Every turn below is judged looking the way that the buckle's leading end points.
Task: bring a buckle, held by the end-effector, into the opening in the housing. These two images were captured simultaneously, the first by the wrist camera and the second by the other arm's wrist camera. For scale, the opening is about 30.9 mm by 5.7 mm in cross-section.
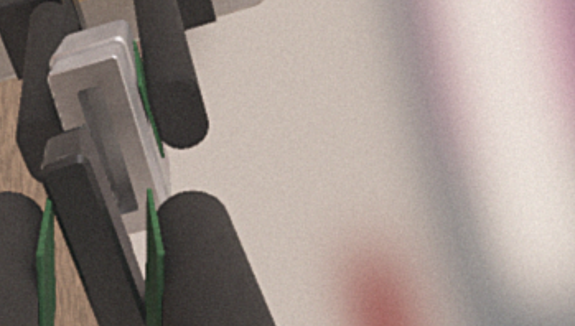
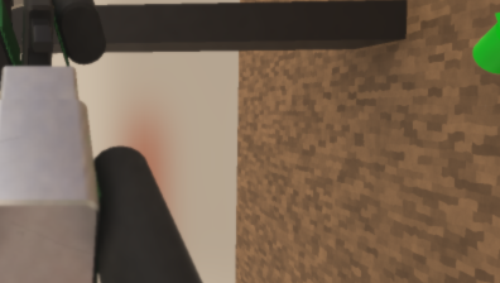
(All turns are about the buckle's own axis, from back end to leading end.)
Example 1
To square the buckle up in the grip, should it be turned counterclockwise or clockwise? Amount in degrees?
19° clockwise

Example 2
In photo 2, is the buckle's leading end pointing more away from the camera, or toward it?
toward
